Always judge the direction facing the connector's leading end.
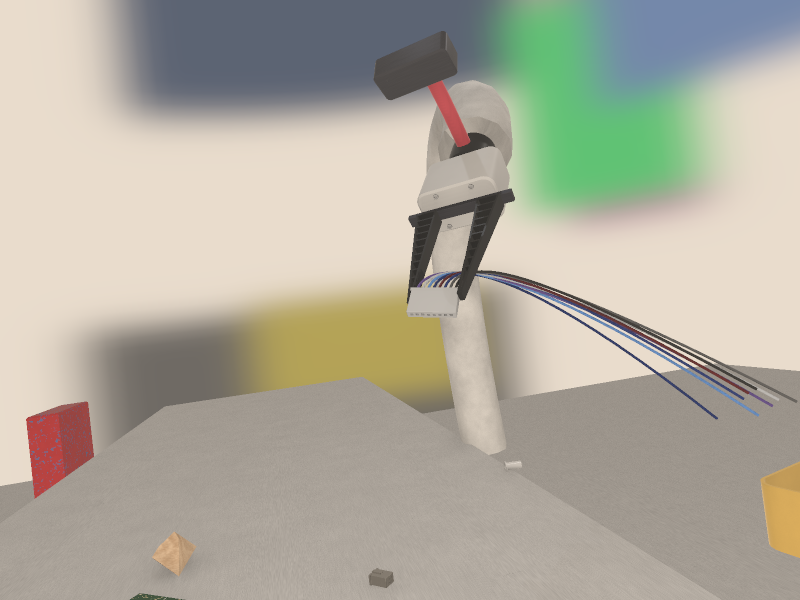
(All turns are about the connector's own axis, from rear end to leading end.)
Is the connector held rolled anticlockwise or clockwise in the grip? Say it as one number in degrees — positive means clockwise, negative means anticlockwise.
14
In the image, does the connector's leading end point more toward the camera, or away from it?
toward
